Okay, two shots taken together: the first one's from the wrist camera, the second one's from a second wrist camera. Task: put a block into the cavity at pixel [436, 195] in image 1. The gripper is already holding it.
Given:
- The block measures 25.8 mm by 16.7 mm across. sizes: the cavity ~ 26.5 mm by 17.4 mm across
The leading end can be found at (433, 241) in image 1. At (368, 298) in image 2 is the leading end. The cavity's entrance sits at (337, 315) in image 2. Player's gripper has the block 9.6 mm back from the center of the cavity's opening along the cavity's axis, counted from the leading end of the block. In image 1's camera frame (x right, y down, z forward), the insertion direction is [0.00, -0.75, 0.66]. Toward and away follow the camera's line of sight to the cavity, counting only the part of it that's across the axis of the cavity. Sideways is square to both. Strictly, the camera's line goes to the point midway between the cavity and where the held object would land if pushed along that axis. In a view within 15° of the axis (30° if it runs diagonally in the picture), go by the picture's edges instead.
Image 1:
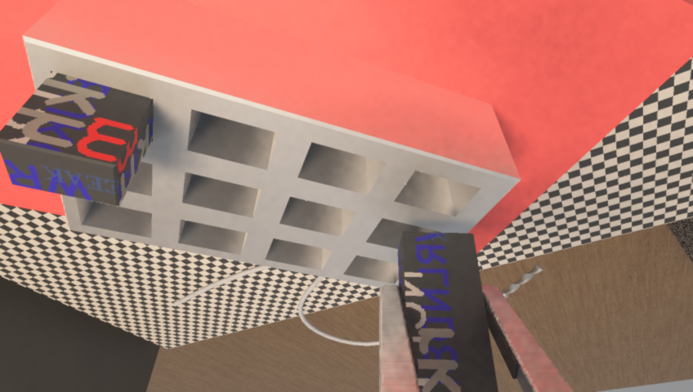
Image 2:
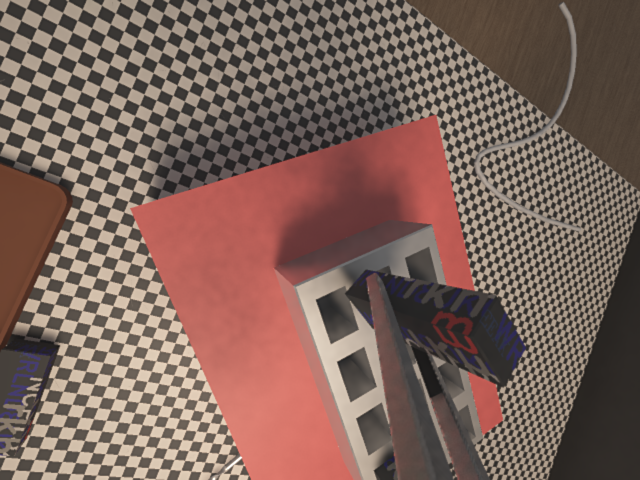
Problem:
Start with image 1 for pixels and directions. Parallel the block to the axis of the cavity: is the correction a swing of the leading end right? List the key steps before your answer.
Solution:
Leading end at (433, 241)
30 mm back along its center line: (441, 321)
If it were straight, that would be at (446, 316)
The difference has a component of 6.3 px left
At about 3.03 px/mm, that's 6.3 / 3.03 = 2.1 mm
Its tail end leans asin(2.1 / 30) = 4° that way, so its leading end points right
Final answer: no
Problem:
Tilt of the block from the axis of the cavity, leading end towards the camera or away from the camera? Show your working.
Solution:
Leading end at (433, 241)
30 mm back along its center line: (441, 321)
If it were straight, that would be at (446, 316)
The difference has a component of 5.3 px away from the camera
At about 1.28 px/mm, that's 5.3 / 1.28 = 4.1 mm
Its tail end leans asin(4.1 / 30) = 8° that way, so its leading end points towards the camera
Final answer: towards
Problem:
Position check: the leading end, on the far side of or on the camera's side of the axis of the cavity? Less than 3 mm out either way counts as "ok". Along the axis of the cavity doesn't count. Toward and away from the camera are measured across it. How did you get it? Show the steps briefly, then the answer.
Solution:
Image 1: leading end at (433, 241), cavity at (436, 195)
Image 2: leading end at (368, 298), cavity at (337, 315)
Let g be the gap along the axis, d the offset away from image 1's camera, and s the offset to the right in image 1
s ≈ -4.2 mm
In image 1 it looks 17.3 mm out along the axis: 0.76 g + 0.65 d + 0.01 s = 17.3
In image 2 it looks -15.8 mm across the axis (down is positive): -0.99 d + 0.12 s = -15.8
Solving: g = 9.6 mm, d = 15.5 mm
Final answer: far side
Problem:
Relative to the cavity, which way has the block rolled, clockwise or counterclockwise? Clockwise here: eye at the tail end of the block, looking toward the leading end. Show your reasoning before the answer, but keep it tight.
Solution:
Across its leading end, its midline runs from (401, 241) to (466, 242)
Matched to the cavity, that would run from (404, 236) to (461, 247)
So it's rolled about 20° counterclockwise
Final answer: counterclockwise
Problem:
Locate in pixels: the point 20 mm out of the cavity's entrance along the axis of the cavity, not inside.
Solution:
(445, 239)
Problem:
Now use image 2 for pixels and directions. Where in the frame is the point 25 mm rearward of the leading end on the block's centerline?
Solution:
(403, 310)
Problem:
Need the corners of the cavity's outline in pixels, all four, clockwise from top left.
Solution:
(315, 299), (345, 285), (359, 329), (330, 344)
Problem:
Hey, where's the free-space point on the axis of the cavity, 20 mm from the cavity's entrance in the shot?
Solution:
(355, 329)
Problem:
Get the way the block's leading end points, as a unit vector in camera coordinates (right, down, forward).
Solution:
[-0.49, -0.02, 0.87]
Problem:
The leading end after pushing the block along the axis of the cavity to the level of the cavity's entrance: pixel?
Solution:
(359, 293)
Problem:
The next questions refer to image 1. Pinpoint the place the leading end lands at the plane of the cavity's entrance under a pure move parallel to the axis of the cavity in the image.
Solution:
(430, 221)
